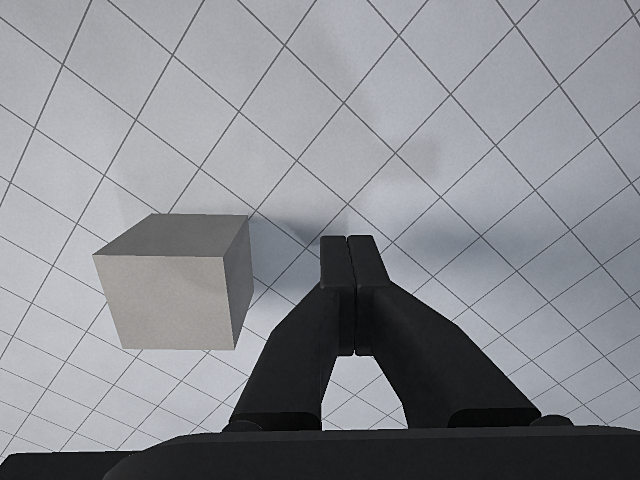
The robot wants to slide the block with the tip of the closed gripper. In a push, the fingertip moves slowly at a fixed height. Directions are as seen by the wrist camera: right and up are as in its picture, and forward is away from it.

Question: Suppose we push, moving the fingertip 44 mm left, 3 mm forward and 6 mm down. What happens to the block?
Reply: It slides along with almost no turn.

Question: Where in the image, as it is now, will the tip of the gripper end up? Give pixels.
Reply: (213, 284)

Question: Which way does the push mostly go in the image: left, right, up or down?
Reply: left

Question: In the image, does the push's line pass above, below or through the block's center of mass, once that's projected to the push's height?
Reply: Through it

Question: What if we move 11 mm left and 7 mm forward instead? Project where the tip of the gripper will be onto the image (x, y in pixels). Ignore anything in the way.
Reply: (312, 264)

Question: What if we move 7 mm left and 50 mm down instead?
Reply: (324, 421)

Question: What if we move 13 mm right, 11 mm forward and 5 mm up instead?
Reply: (378, 250)
